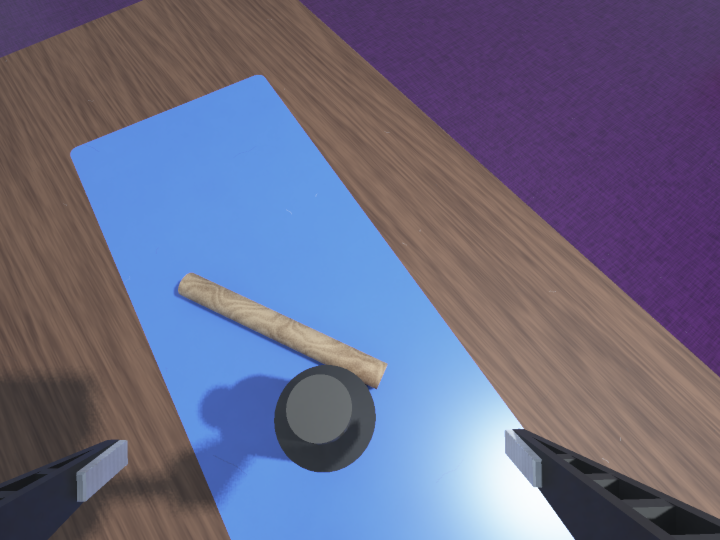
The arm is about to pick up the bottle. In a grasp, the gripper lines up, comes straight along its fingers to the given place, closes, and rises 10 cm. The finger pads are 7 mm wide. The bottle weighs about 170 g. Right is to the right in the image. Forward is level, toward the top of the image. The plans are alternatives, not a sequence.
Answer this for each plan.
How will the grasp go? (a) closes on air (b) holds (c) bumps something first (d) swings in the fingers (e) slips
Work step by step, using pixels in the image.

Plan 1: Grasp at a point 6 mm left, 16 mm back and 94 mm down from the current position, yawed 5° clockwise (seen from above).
Open fingertips: [208, 477] and [432, 494]
Their height above the table: 94 mm
Way in: clear.
Between the pads: nothing. They close 4 mm to the side of it.
Answer: a

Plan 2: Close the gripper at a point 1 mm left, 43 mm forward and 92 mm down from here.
Open fingertips: [231, 365] and [433, 361]
Their height above the table: 97 mm
Way in: clear.
The fingers overlap it by 46 mm from their tips.
Width at the pads: 22 mm
Once gripped, the pads press on it head-on.
Weight: about 170 g
Center of mass: [329, 421]
The pads can hold that.
Answer: b

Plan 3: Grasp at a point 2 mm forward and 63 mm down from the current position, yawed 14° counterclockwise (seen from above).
Open fingertips: [202, 480] and [447, 409]
Their height above the table: 125 mm
Way in: clear.
The fingers overlap it by 6 mm from their tips.
They meet a corner or a slope.
That's too steep for friction to hold.
Answer: e

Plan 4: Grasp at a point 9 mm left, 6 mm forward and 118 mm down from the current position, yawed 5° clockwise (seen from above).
Open fingertips: [223, 432] and [416, 446]
Their height above the table: 70 mm
Way in: clear.
The fingers overlap it by 34 mm from their tips.
Width at the pads: 49 mm
Once gripped, the pads press on it about 20° from head-on.
Weight: about 170 g
Center of mass: [329, 421]
The pads can hold that.
Answer: b

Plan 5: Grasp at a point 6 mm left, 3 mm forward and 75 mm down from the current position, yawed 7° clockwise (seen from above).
Open fingertips: [201, 430] and [435, 455]
Their height above the table: 114 mm
Way in: clear.
The fingers overlap it by 9 mm from their tips.
They meet a corner or a slope.
That's too steep for friction to hold.
Answer: e
